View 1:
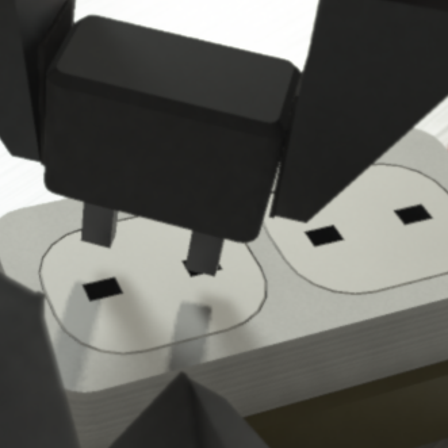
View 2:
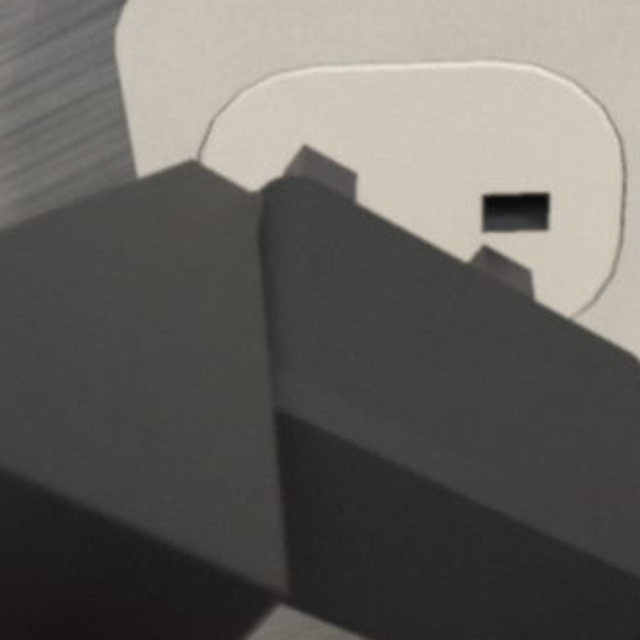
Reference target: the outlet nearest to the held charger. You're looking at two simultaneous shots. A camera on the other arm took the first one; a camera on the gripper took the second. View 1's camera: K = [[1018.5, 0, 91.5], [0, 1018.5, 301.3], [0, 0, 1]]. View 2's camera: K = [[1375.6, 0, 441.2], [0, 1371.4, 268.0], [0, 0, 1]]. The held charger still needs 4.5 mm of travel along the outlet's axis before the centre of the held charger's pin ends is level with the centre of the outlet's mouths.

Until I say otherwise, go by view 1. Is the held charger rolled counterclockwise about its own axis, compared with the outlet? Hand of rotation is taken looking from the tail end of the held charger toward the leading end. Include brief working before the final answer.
Across its leading end, its midline runs from [83, 235] to [216, 271]
Matched to the outlet, that would run from [83, 268] to [213, 239]
So it's rolled about 37° clockwise
So: no

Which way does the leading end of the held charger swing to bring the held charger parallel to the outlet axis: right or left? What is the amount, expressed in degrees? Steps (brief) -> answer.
Leading end at [149, 253]
30 mm back along its center line: [165, 141]
If it were straight, that would be at [160, 137]
The difference has a component of 5.5 px right
At about 5.51 px/mm, that's 5.5 / 5.51 = 1.0 mm
Its tail end leans asin(1.0 / 30) = 2° that way, so its leading end points left
So: right, 2°

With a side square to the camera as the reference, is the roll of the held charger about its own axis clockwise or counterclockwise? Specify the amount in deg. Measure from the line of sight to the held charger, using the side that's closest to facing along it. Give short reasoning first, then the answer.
Across its leading end, its midline runs from [83, 235] to [216, 271]
Square to the camera, that would run from [81, 243] to [218, 263]
So it's rolled about 9° clockwise
So: clockwise, 9°

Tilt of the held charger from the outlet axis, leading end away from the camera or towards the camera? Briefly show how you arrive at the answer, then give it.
Leading end at [149, 253]
30 mm back along its center line: [165, 141]
If it were straight, that would be at [160, 137]
The difference has a component of 3.5 px towards the camera
At about 3.5 px/mm, that's 3.5 / 3.5 = 1.0 mm
Its tail end leans asin(1.0 / 30) = 2° that way, so its leading end points away from the camera
So: away

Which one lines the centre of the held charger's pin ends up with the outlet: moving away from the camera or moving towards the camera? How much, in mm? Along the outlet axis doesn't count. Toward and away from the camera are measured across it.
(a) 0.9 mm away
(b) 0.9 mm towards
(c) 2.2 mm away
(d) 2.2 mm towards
d

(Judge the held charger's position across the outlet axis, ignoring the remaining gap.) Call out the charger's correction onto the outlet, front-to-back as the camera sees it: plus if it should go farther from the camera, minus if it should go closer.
-2.2 mm
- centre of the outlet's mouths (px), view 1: [152, 276]
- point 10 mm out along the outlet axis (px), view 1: [156, 242]
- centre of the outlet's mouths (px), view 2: [413, 215]
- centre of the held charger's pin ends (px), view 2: [410, 219]
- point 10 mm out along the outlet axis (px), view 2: [412, 268]
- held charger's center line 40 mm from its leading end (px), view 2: [418, 506]
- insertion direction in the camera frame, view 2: [-0.02, -0.57, 0.82]
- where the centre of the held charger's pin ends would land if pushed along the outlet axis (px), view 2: [411, 196]
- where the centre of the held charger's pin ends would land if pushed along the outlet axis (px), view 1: [148, 268]
